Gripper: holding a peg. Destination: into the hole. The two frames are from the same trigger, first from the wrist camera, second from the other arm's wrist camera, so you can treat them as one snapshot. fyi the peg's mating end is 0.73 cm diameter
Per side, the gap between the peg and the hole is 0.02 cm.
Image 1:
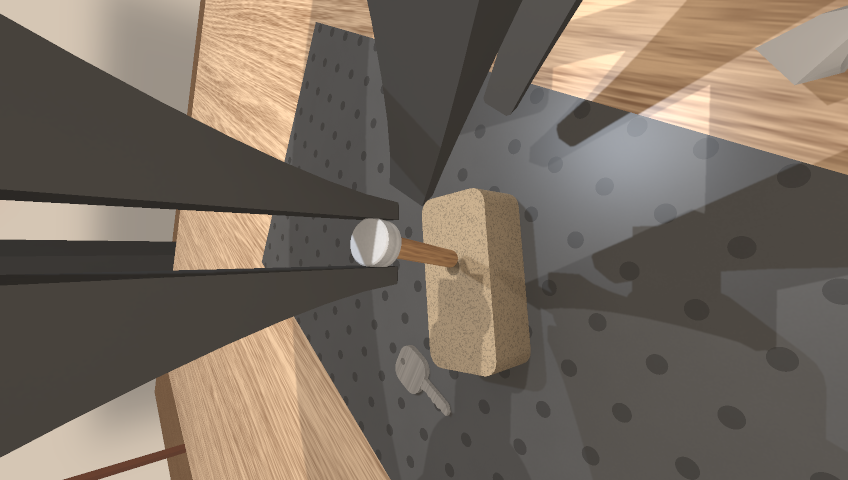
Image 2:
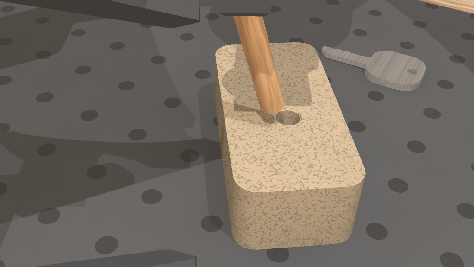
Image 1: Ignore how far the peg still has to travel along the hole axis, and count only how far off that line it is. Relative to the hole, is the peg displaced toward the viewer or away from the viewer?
Toward the viewer
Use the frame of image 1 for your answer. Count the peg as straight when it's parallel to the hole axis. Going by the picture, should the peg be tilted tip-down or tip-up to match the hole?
tip-up
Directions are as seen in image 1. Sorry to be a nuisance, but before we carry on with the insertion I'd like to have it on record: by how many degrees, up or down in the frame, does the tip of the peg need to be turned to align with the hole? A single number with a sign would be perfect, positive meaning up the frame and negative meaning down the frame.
+6.1°
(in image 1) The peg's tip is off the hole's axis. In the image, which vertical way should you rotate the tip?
Up
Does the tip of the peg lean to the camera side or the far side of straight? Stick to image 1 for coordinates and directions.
It leans to the far side, by 15.4°.
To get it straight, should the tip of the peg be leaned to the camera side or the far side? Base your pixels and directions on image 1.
Lean it 15.4° to the camera side.
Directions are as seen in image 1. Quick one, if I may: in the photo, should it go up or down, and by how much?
Down, 3.5 mm
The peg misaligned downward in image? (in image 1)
No
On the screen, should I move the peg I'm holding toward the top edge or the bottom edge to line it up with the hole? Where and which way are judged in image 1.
bottom
